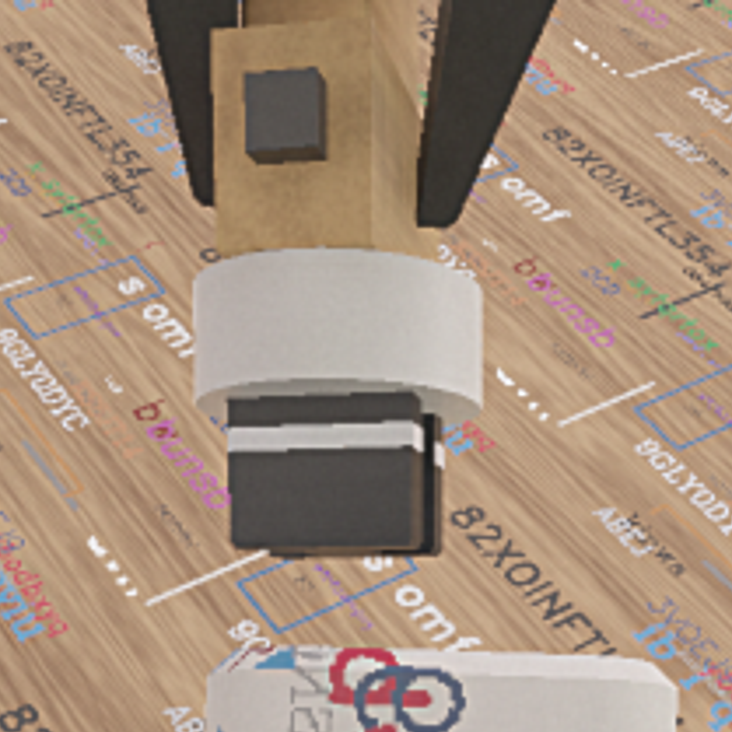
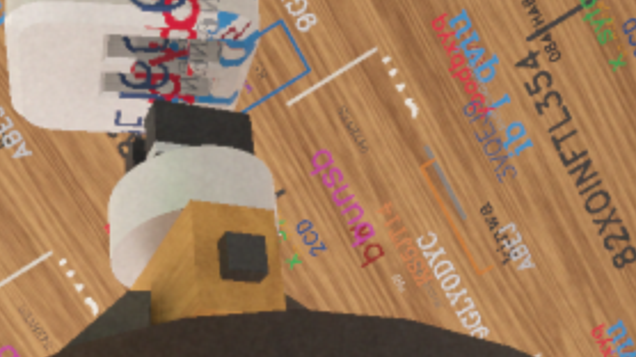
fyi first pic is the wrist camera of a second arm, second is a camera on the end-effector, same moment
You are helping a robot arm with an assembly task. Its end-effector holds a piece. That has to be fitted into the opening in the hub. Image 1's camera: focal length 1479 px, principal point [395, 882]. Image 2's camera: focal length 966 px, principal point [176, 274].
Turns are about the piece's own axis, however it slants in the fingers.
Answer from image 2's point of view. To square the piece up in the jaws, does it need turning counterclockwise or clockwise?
Counterclockwise

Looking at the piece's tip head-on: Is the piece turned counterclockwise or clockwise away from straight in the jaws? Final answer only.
Counterclockwise
